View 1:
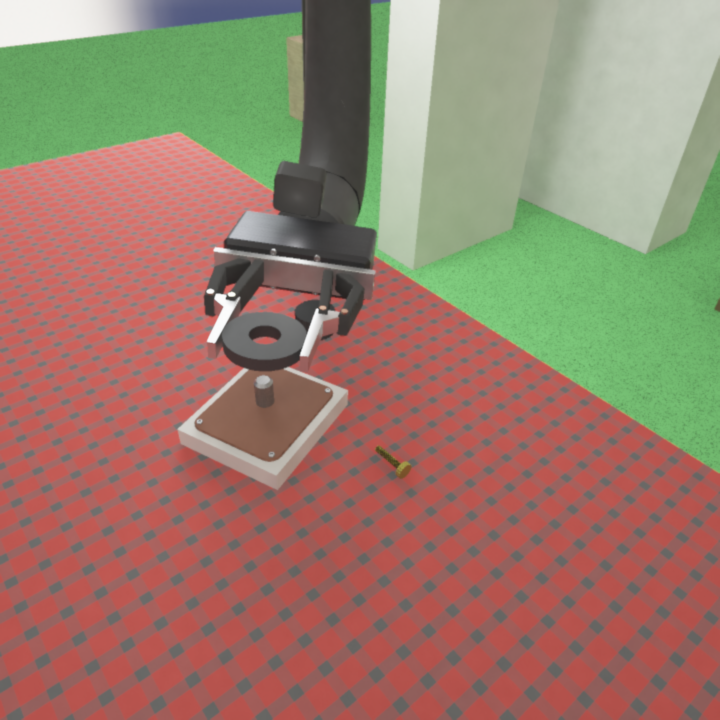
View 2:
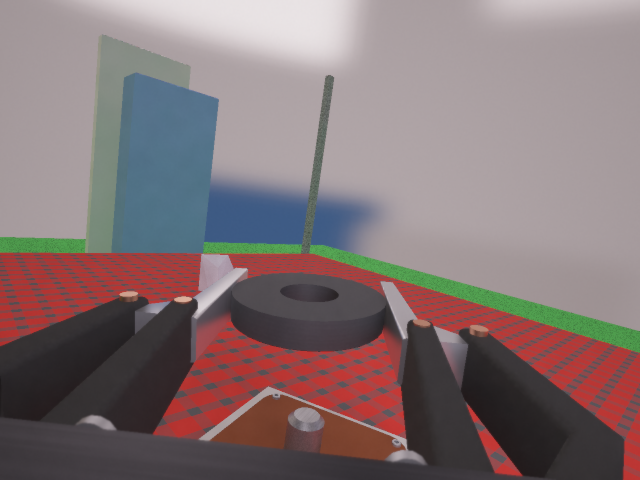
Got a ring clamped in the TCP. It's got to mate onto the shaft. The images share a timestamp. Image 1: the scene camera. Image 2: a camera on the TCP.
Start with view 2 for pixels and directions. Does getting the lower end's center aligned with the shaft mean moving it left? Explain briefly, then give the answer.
Lower end at (307, 317), shaft at (307, 414)
Gap along the axis ≈ 34.3 mm
Pushed straight on, it lands at (294, 405)
Its miss has a component of 13.4 px left
Scale that way ≈ 2.72 px/mm
Offset = 13.4 / 2.72 = 4.9 mm
=> no
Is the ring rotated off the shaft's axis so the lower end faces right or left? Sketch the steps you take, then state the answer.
Lower end at (307, 317)
10 mm back along its center line: (309, 291)
If it were straight, that would be at (311, 291)
The difference has a component of 1.7 px left
At about 2.79 px/mm, that's 1.7 / 2.79 = 0.6 mm
Its back end leans asin(0.6 / 10) = 3° that way, so its lower end points right
=> right
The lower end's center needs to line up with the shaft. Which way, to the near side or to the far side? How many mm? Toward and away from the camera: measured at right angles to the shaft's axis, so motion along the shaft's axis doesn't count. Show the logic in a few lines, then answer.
View 2: lower end at (307, 317), shaft at (307, 414)
View 1: lower end at (265, 346), shaft at (263, 380)
Let g be the gap along the axis, d the offset away from view 2's camera, and s the offset to the right in view 2
s ≈ -4.9 mm
In view 2 it looks 31.7 mm out along the axis: 0.85 g + 0.52 d + 0.01 s = 31.7
In view 1 it looks 21.9 mm out along the axis: 0.75 g - 0.63 d + 0.19 s = 21.9
Solving: g = 34.4 mm, d = 4.8 mm
=> 4.8 mm to the near side
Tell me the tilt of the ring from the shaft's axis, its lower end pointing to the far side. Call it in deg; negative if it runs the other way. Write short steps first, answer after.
Lower end at (307, 317)
10 mm back along its center line: (309, 291)
If it were straight, that would be at (311, 291)
The difference has a component of 0.4 px to the near side
At about 0.69 px/mm, that's 0.4 / 0.69 = 0.6 mm
Its back end leans asin(0.6 / 10) = 3° that way, so its lower end points to the far side
=> +3
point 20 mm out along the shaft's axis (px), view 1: (260, 357)
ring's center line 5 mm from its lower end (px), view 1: (265, 340)
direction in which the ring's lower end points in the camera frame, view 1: [-0.09, 0.80, 0.60]
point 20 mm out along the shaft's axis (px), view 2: (314, 362)
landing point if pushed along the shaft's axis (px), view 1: (268, 385)
